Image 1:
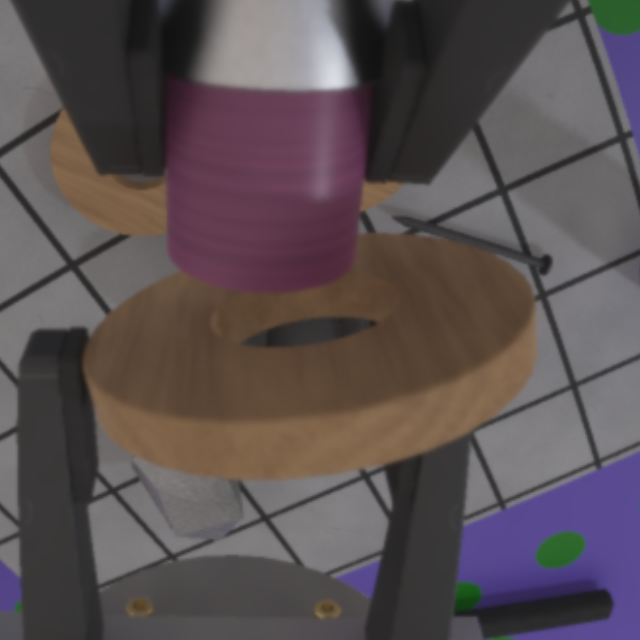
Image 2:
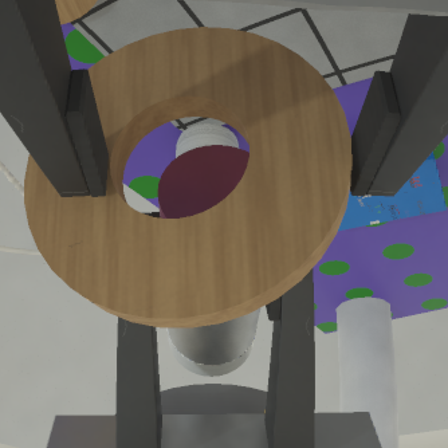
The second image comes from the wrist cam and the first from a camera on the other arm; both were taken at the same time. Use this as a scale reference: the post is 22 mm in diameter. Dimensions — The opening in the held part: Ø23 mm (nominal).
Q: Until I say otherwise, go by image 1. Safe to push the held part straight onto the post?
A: Not yet. Tilt the held part's tail end 13° left and 8° away from the camera, pivoting on its leading end. Shift the held part 6 mm left and 1 mm away from the camera. Then slide it straight on.
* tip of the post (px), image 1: (261, 247)
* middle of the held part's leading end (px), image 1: (304, 305)
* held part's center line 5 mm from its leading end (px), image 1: (310, 343)
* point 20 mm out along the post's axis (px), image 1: (254, 386)
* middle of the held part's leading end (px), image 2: (187, 172)
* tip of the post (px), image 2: (218, 190)
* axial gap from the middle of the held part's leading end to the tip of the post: 7 mm
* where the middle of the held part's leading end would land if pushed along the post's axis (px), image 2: (188, 196)
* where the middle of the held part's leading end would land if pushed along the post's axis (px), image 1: (308, 253)
